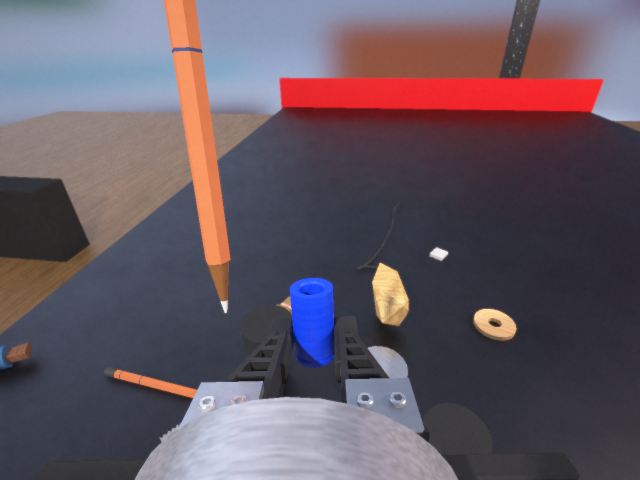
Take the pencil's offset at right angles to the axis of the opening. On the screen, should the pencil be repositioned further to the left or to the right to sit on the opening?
It should be repositioned further to the right.
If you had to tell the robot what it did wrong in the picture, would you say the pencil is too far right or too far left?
I'd say it's too far left.
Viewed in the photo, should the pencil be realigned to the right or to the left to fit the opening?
Right
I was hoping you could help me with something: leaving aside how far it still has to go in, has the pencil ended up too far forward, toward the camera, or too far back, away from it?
forward
